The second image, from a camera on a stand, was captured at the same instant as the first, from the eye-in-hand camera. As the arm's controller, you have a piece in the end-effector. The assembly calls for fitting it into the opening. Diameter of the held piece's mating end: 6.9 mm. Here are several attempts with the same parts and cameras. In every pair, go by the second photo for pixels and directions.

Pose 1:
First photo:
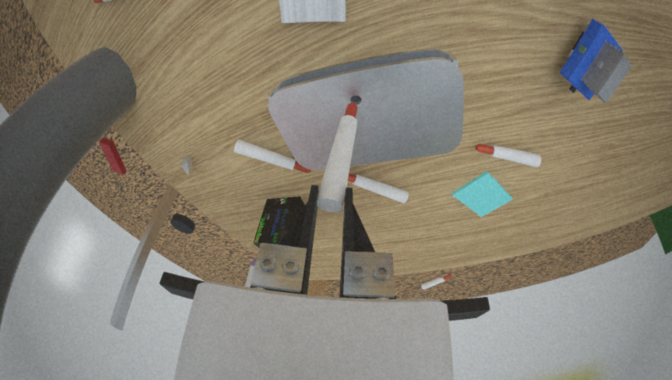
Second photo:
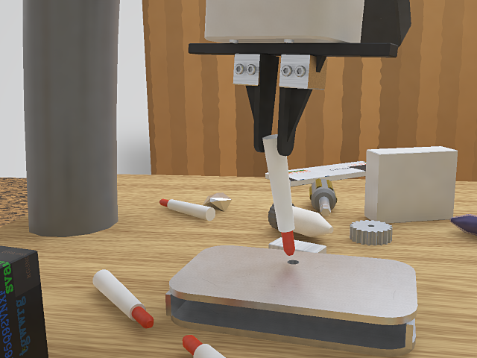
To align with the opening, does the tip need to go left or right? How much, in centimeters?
right, 0.18 cm

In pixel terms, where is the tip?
(290, 254)

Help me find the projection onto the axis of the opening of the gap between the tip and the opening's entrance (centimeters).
0.48 cm

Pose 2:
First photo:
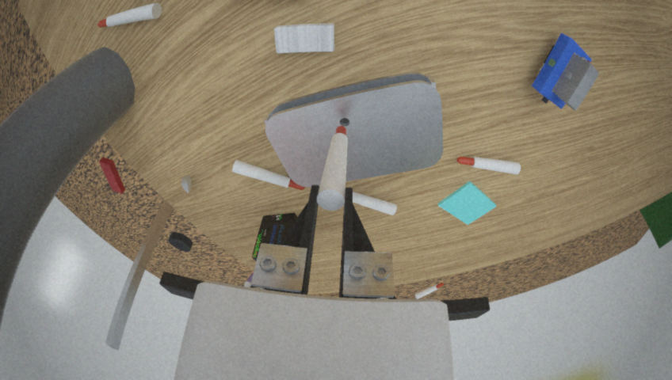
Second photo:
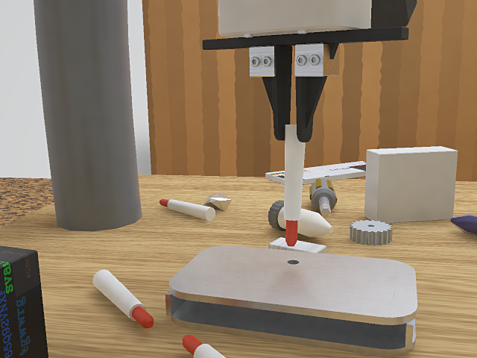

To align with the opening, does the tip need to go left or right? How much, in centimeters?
right, 0.13 cm

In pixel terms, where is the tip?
(291, 245)

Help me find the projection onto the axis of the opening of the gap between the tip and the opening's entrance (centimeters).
0.96 cm

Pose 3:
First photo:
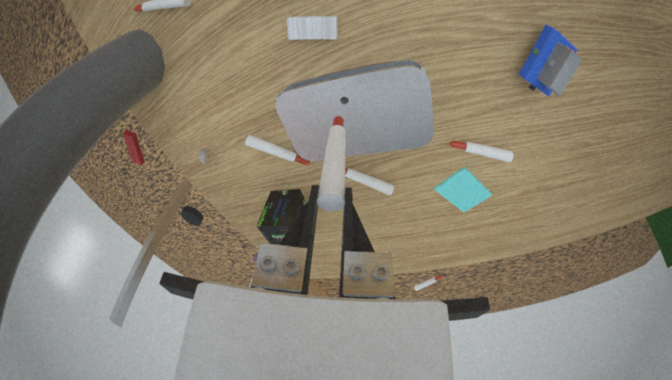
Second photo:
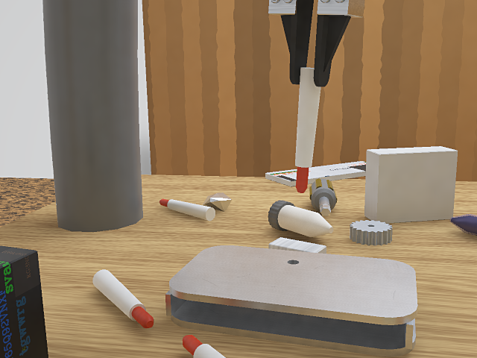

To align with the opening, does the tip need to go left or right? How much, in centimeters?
left, 0.43 cm

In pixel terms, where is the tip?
(301, 192)

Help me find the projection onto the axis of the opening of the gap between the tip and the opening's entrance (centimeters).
4.14 cm

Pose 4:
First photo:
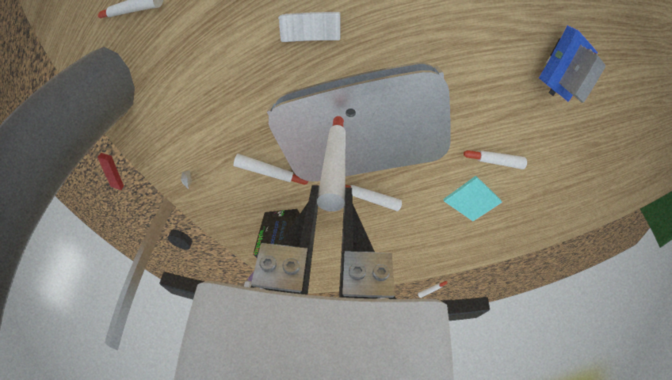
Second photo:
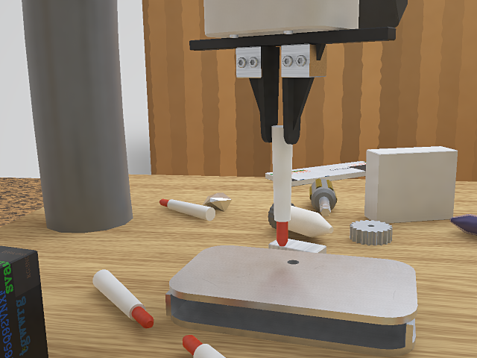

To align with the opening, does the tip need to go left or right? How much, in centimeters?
right, 0.65 cm

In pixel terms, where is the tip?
(282, 245)

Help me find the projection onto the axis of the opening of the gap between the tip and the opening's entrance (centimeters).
0.89 cm

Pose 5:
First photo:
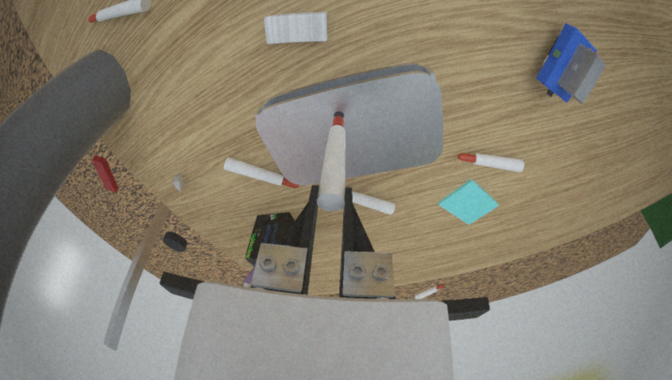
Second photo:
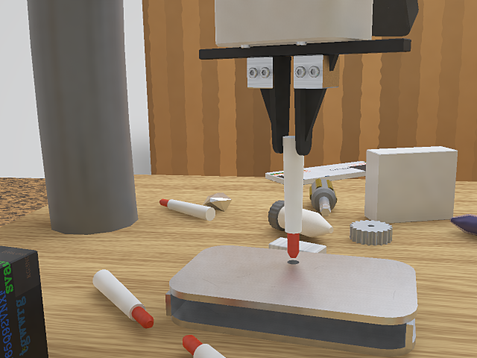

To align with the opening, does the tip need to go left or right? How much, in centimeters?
0.00 cm

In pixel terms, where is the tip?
(293, 257)

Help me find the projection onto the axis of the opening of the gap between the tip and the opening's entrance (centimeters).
0.32 cm
